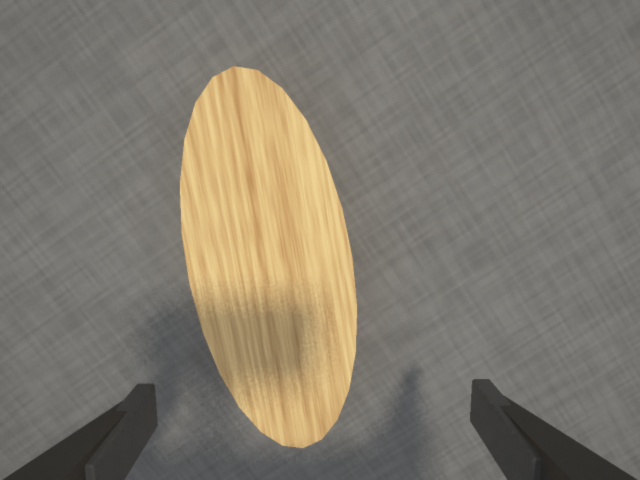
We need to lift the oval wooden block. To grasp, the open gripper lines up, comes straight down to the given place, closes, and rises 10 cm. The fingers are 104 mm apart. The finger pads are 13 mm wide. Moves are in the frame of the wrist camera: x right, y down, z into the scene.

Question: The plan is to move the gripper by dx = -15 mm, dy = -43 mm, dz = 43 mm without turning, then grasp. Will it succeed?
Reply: Yes

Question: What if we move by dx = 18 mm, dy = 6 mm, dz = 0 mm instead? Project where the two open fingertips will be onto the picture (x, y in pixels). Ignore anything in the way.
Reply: (212, 421) and (524, 416)
